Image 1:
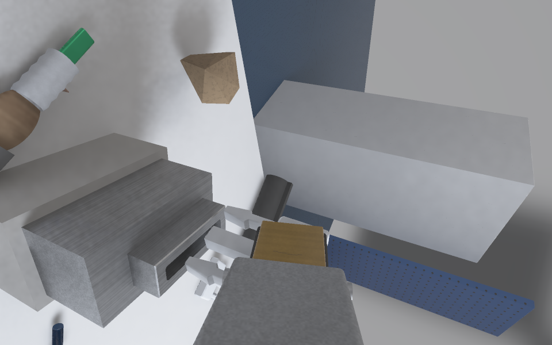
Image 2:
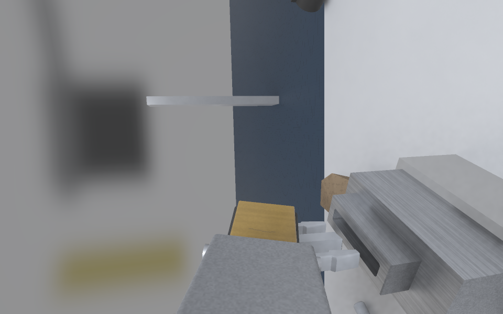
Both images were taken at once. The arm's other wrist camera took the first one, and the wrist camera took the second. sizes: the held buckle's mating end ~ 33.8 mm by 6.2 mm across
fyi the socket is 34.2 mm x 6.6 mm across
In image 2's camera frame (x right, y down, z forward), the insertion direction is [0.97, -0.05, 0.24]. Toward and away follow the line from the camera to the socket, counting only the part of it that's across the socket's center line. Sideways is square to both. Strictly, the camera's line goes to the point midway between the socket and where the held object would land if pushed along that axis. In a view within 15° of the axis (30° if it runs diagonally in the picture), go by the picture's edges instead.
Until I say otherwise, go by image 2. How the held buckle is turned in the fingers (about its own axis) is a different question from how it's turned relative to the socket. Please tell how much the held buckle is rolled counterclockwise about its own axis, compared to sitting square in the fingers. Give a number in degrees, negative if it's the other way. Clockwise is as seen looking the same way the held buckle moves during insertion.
16

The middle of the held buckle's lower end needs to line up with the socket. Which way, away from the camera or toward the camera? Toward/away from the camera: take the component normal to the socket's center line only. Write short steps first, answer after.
Image 2: leading end at [338, 241], socket at [353, 239]
Image 1: leading end at [209, 236], socket at [196, 246]
Let g be the gap along the axis, d the offset away from image 2's camera, and s the offset downward in image 2
s ≈ 0.4 mm
In image 2 it looks 6.1 mm out along the axis: 0.86 g + 0.51 d = 6.1
In image 1 it looks -5.5 mm across the axis (down is positive): -1.0 d + 0.07 s = -5.5
Solving: g = 3.8 mm, d = 5.5 mm
Answer: toward

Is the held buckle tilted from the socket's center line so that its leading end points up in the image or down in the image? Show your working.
Leading end at [338, 241]
10 mm back along its center line: [317, 243]
If it were straight, that would be at [317, 244]
The difference has a component of 1.0 px up in the image
At about 2.49 px/mm, that's 1.0 / 2.49 = 0.4 mm
Its tail end leans asin(0.4 / 10) = 2° that way, so its leading end points down in the image
Answer: down

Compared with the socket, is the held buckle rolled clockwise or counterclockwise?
counterclockwise
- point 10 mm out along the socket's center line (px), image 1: [217, 255]
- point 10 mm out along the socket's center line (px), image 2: [331, 241]
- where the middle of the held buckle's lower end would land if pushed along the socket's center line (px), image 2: [346, 240]
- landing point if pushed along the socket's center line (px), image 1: [201, 233]
